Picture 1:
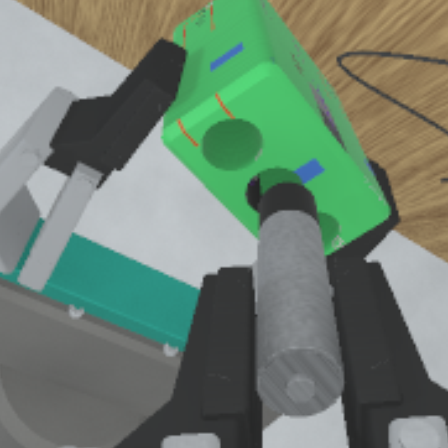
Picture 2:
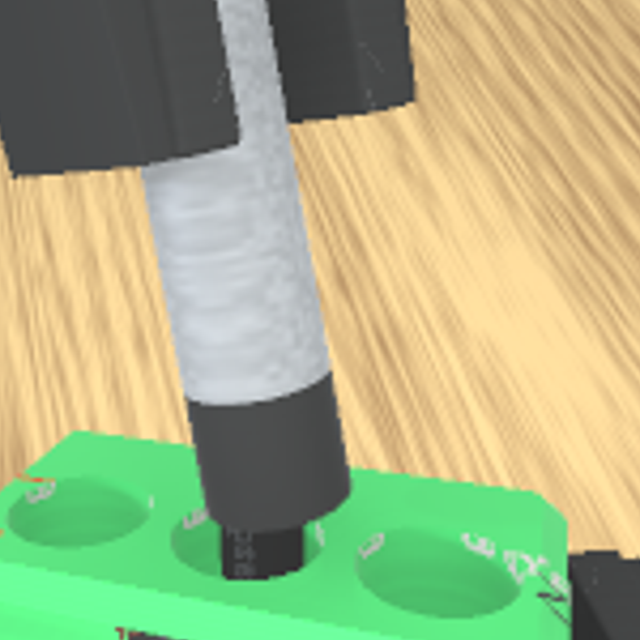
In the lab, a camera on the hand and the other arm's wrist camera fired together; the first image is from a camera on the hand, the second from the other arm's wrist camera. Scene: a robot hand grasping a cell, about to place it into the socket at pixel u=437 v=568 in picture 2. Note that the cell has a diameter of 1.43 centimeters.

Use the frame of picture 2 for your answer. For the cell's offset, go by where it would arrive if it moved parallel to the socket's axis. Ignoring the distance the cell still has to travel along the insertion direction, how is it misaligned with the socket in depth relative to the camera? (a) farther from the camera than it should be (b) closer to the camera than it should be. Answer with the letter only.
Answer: a
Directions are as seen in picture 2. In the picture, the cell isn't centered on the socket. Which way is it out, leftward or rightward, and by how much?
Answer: Leftward, 14.6 mm
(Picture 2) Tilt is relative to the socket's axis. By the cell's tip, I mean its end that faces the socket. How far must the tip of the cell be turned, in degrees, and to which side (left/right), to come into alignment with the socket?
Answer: 9.7 degrees, left
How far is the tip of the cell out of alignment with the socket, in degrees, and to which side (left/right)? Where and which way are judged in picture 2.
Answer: 9.7 degrees, right
